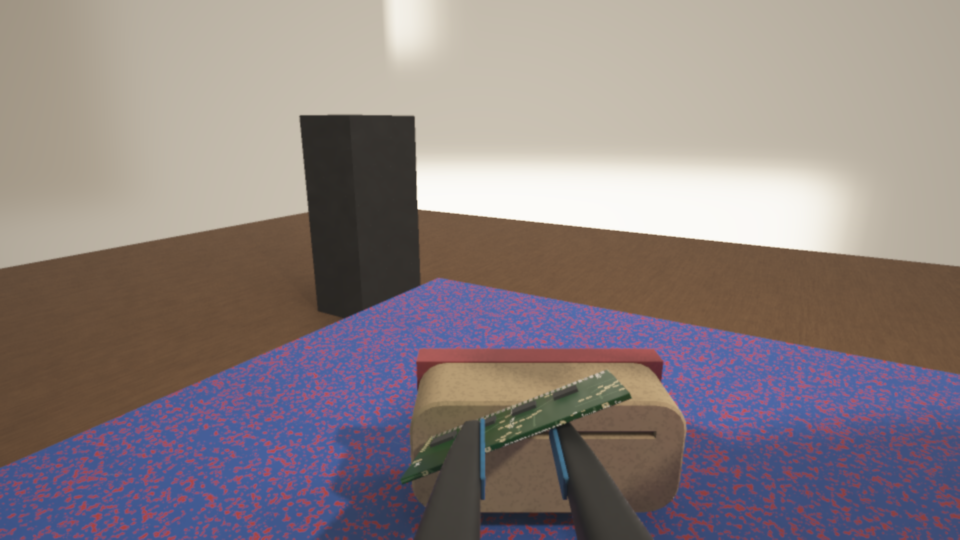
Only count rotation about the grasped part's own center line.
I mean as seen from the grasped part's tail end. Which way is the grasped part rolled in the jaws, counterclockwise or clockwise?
counterclockwise
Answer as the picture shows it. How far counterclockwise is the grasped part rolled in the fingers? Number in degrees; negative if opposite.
22
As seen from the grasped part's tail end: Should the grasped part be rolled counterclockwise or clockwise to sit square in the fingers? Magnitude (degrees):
clockwise, 22°
